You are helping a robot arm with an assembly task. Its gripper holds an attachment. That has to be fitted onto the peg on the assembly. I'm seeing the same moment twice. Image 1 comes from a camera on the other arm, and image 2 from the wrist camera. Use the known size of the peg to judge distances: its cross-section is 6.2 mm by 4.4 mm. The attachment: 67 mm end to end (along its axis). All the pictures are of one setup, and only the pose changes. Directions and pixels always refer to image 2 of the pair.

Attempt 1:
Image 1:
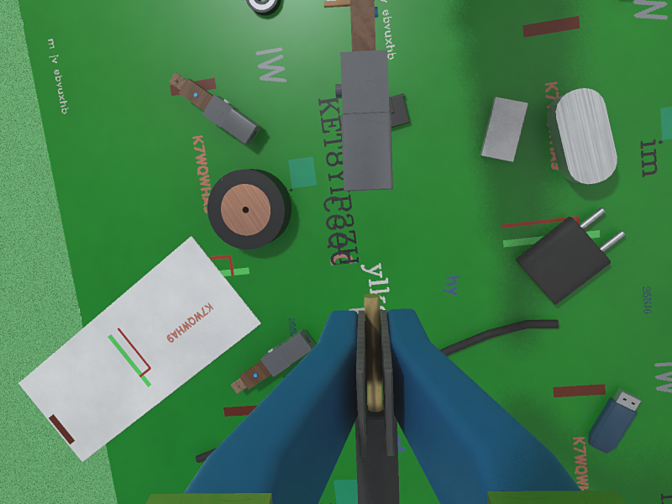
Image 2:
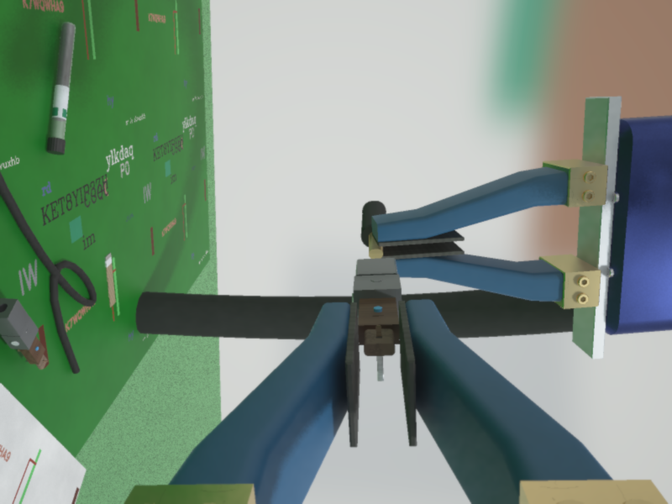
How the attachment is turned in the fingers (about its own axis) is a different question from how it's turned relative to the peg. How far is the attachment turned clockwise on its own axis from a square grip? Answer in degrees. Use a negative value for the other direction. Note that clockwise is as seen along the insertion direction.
0
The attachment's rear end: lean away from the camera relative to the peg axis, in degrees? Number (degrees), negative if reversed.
0
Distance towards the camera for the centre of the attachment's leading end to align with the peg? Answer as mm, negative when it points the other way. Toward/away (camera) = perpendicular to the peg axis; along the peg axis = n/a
0.0
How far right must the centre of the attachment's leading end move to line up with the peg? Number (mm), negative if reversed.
0.0
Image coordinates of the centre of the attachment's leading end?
(376, 274)
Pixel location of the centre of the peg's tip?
(375, 254)
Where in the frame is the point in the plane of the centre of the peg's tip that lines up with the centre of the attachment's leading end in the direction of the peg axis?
(375, 254)

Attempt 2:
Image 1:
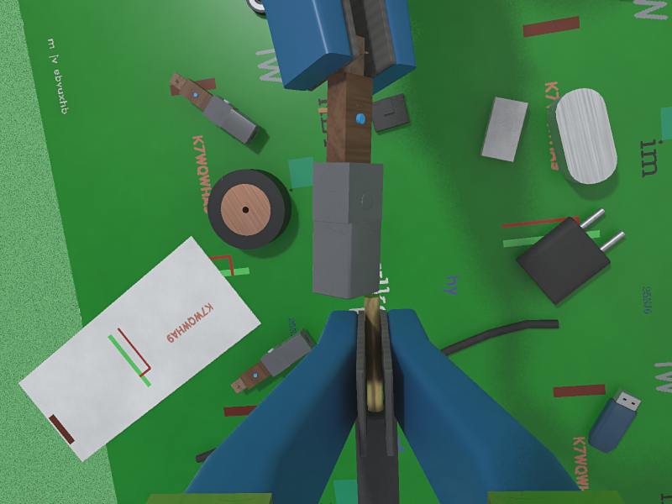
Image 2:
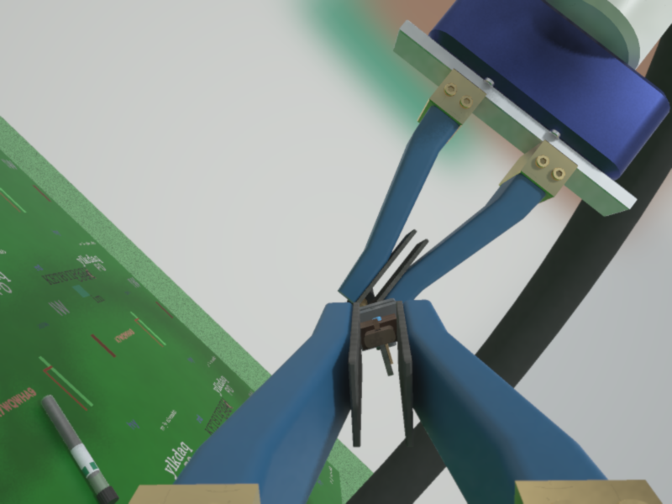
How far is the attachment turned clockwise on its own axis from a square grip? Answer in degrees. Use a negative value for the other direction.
-14
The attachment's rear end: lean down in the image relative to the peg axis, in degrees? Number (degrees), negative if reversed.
-3
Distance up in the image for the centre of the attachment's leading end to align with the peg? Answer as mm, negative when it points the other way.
1.9
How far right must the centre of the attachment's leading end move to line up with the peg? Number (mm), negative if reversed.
-7.4
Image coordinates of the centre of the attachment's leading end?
(380, 318)
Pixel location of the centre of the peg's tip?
(361, 313)
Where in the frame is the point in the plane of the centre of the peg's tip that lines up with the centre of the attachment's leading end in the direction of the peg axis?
(380, 318)
